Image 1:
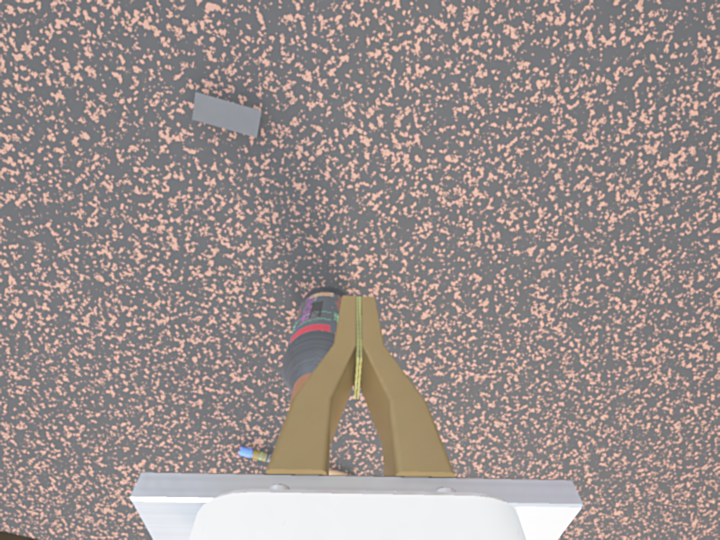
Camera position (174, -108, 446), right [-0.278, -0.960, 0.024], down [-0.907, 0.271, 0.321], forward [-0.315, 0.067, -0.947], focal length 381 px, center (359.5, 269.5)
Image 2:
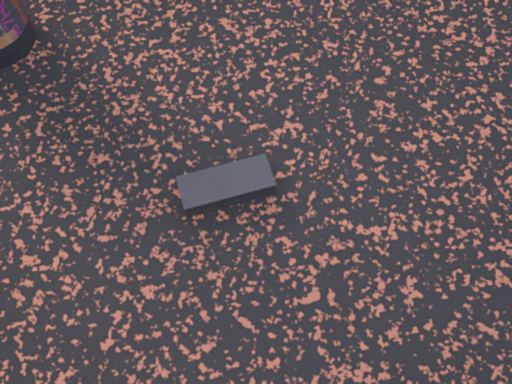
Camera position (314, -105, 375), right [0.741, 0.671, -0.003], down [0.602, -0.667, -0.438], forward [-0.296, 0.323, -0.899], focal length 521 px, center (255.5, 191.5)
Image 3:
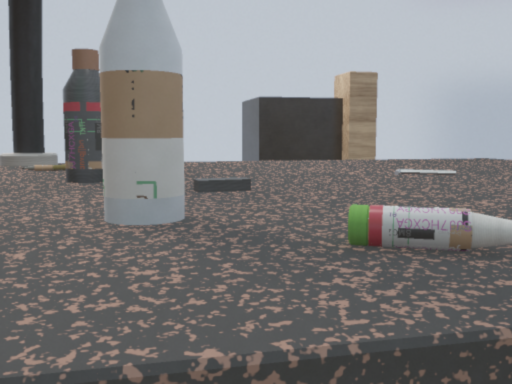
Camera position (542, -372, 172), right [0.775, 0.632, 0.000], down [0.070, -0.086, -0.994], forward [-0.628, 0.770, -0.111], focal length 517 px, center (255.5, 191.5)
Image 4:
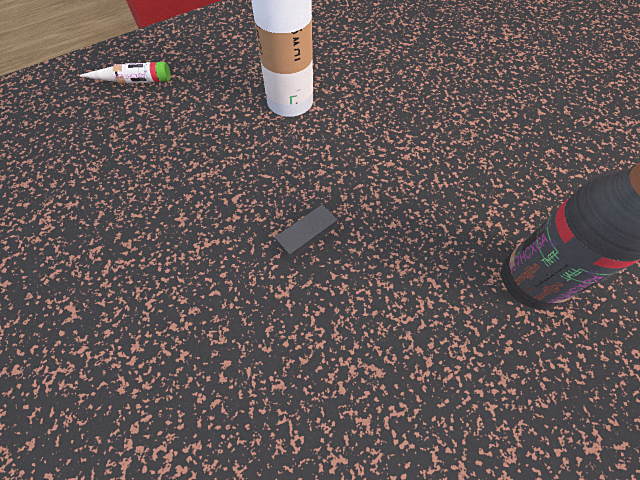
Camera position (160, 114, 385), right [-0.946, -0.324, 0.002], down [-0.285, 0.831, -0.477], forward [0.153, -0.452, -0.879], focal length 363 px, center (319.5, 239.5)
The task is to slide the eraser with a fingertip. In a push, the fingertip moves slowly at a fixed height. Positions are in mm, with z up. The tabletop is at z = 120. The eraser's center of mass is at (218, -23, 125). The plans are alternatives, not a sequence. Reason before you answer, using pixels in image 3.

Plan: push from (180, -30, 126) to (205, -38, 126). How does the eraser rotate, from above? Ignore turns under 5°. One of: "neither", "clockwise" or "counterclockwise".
Center of mass: (222, 184)
Path: (188, 181) to (200, 184)
Looking along the push, its line passes 18 mm right of the center of mass.
Pushing on the right turns it counterclockwise.
Answer: counterclockwise

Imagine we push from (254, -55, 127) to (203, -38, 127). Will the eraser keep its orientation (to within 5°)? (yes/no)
Center of mass: (222, 184)
Path: (228, 188) to (199, 183)
Looking along the push, its line passes 19 mm left of the center of mass.
Pushing on the left turns it clockwise.
Answer: no

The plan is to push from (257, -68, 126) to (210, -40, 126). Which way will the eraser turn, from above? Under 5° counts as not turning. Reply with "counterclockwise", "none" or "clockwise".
Center of mass: (222, 184)
Path: (219, 191) to (203, 185)
Looking along the push, its line passes 19 mm left of the center of mass.
Pushing on the left turns it clockwise.
Answer: clockwise

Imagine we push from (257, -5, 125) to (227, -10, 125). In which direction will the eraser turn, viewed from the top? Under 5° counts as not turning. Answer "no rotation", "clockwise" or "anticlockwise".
Center of mass: (222, 184)
Path: (267, 186) to (239, 184)
Looking along the push, its line passes 12 mm right of the center of mass.
Pushing on the right turns it counterclockwise.
Answer: anticlockwise
